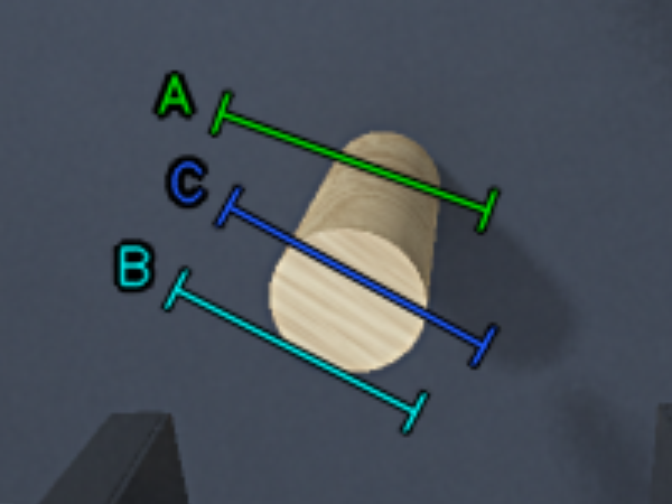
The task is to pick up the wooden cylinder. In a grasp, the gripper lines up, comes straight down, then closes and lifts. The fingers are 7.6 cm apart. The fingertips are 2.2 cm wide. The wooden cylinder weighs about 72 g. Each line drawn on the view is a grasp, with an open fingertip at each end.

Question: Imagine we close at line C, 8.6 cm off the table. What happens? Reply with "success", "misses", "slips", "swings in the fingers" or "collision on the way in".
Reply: success
